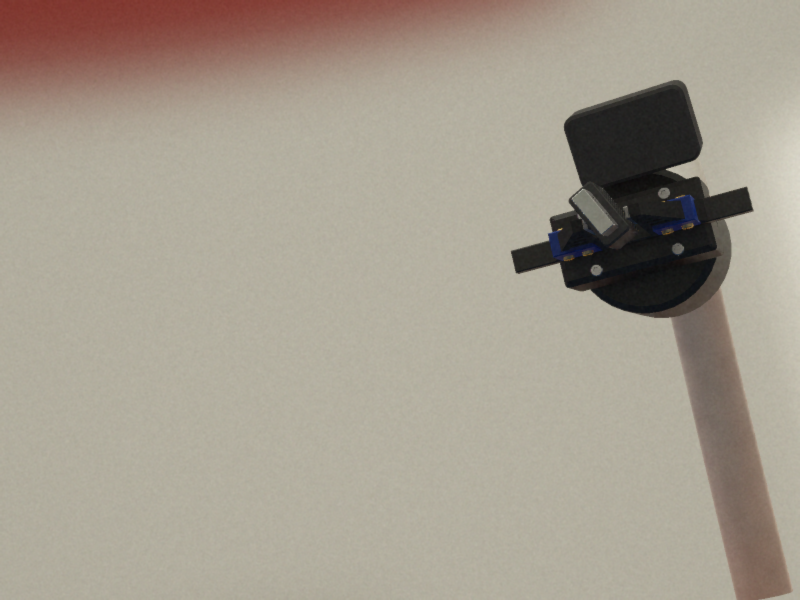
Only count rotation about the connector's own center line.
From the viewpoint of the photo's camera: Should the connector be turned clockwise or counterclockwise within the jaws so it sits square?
Clockwise

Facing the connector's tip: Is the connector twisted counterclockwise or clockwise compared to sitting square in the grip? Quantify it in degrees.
Counterclockwise, 26°
